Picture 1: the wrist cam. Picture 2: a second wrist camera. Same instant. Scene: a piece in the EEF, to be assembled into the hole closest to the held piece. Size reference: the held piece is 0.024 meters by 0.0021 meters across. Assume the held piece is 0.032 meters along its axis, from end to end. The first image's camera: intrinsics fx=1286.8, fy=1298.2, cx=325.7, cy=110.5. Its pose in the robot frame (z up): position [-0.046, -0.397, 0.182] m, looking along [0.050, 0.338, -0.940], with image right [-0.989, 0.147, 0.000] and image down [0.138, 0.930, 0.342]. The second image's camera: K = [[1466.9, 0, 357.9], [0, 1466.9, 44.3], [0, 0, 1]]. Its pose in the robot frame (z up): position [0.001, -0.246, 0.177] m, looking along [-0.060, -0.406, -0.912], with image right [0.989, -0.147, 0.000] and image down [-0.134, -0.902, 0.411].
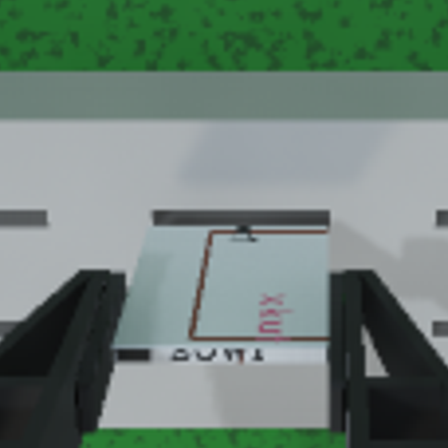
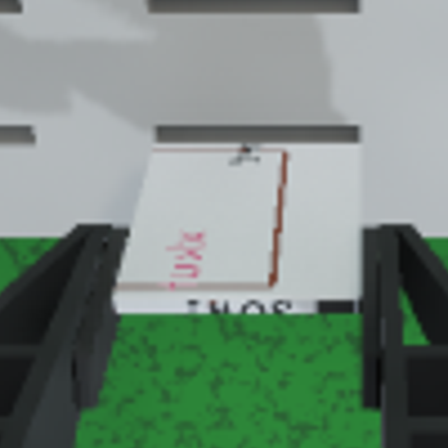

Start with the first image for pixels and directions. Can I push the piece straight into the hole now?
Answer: Yes. It's lined up and straight, so push it straight in.
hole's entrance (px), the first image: (241, 218)
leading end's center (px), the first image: (238, 231)
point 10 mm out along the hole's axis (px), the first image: (236, 251)
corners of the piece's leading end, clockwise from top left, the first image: (148, 224), (327, 224), (327, 238), (149, 238)
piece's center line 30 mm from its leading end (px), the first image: (221, 346)
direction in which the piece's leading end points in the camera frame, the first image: [0.00, -0.34, 0.94]
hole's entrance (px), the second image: (257, 134)
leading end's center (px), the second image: (257, 150)
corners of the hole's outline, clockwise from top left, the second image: (154, 124), (360, 124), (360, 144), (155, 144)
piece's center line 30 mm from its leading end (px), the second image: (238, 295)
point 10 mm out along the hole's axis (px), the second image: (252, 175)
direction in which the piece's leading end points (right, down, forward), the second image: [0.00, -0.41, 0.91]
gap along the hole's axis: 4.0 mm
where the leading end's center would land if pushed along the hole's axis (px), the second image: (259, 134)
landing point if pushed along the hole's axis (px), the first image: (239, 219)

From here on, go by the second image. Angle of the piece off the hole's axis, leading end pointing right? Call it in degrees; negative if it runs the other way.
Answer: 0
